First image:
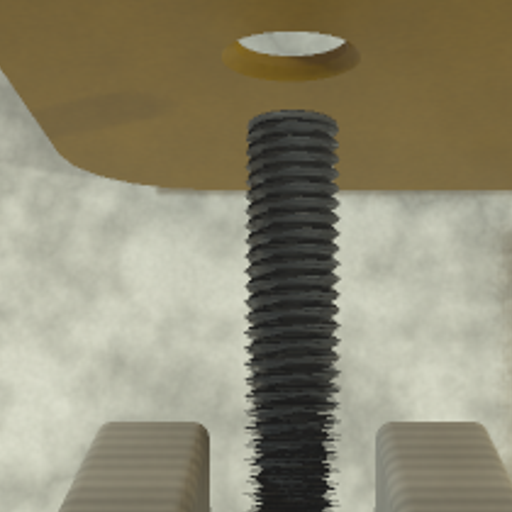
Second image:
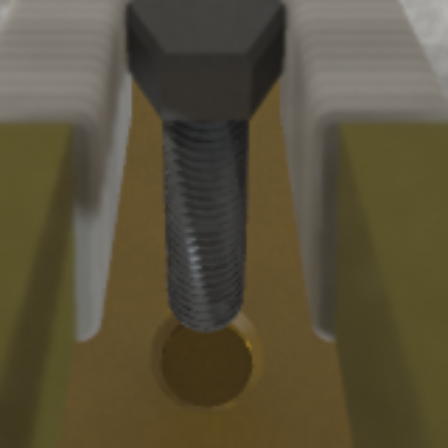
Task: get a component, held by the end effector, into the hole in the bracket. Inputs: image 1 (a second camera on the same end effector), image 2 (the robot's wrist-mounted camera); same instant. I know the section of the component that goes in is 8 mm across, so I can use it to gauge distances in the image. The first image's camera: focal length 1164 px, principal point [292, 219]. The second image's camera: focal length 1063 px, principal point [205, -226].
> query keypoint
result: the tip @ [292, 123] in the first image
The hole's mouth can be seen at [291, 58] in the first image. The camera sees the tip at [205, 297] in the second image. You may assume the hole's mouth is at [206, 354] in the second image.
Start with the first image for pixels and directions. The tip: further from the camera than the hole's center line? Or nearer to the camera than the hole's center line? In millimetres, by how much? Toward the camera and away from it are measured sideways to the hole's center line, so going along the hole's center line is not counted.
further, 3.2 mm

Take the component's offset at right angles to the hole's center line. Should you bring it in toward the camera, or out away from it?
In toward the camera

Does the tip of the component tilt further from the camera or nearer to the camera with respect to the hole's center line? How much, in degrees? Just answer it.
0°
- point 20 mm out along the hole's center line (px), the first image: [291, 296]
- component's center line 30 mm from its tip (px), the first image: [292, 485]
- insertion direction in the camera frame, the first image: [0.00, -0.97, 0.22]
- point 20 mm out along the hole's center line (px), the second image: [206, 228]
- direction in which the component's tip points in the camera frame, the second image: [0.00, 0.86, 0.51]
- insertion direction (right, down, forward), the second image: [0.00, 0.86, 0.51]
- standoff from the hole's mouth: 4.6 mm
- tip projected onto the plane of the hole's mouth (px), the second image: [205, 324]
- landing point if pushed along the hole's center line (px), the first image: [292, 71]

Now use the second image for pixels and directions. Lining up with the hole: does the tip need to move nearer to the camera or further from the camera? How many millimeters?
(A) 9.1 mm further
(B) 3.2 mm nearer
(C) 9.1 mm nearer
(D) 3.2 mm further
B

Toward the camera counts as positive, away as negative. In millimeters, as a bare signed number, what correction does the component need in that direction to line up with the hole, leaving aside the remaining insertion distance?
3.2
